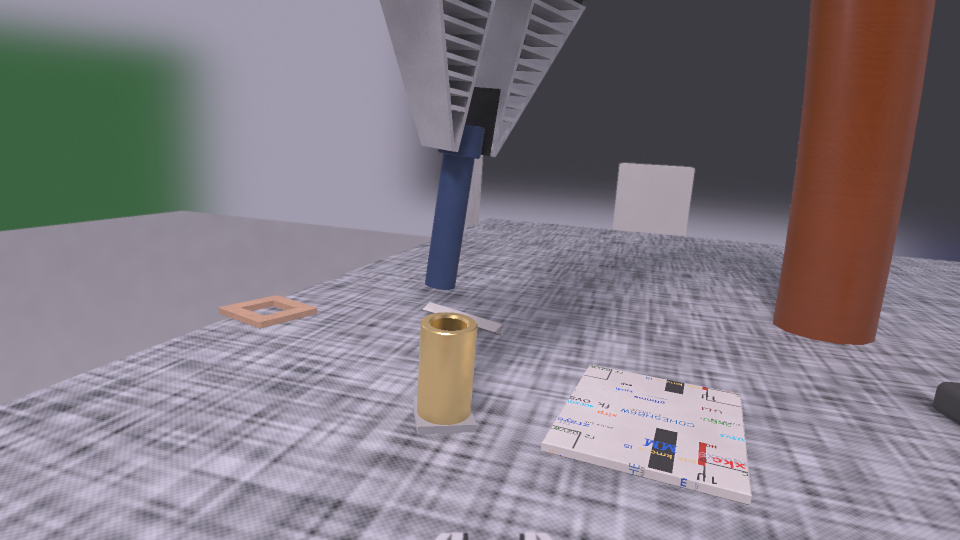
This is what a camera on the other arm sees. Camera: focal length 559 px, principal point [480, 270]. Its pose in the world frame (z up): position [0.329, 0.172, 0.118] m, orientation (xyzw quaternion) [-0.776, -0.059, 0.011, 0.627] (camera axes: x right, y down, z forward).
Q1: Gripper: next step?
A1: Tilt the held dowel's rear end 5 degrees left and 4 degrees towards the camera, pivoting on its tip. Move the held dowel 5 mm right and 4 mm towards the camera. Then push it straight in.
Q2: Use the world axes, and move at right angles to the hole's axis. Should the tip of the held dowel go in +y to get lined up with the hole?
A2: no
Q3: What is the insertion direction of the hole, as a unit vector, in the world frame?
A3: [-0.02, 0.08, -1.00]
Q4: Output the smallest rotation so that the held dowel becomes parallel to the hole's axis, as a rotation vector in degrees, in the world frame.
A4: [5, -4, 0]
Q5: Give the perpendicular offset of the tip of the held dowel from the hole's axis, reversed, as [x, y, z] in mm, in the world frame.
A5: [5.3, -3.3, -0.4]
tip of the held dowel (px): [439, 285]
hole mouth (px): [449, 322]
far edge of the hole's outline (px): [449, 315]
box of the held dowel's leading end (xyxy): [424, 281, 455, 289]
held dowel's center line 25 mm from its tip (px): [448, 226]
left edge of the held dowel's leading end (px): [424, 283]
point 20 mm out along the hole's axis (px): [452, 277]
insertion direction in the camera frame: [-0.07, 0.95, 0.29]
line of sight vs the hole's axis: 67 degrees
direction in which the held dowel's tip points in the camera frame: [-0.16, 0.96, 0.22]
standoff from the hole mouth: 15 mm
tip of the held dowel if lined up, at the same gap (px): [451, 289]
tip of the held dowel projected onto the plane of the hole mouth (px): [438, 318]
